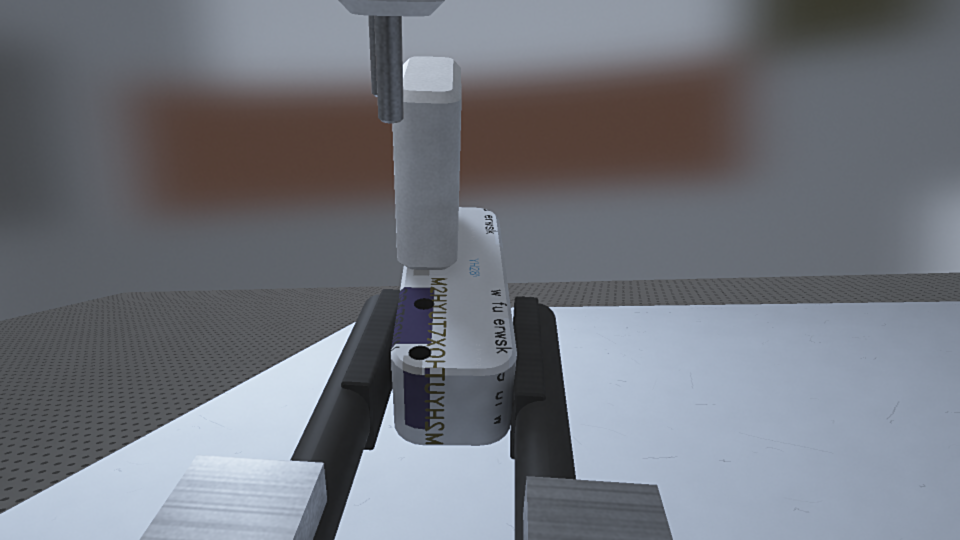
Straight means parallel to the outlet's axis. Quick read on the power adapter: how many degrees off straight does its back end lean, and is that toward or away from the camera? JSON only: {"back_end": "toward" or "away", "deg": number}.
{"back_end": "away", "deg": 2.3}
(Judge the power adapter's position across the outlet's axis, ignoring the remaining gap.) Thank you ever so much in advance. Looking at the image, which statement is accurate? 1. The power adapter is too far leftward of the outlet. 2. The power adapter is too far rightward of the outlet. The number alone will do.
1
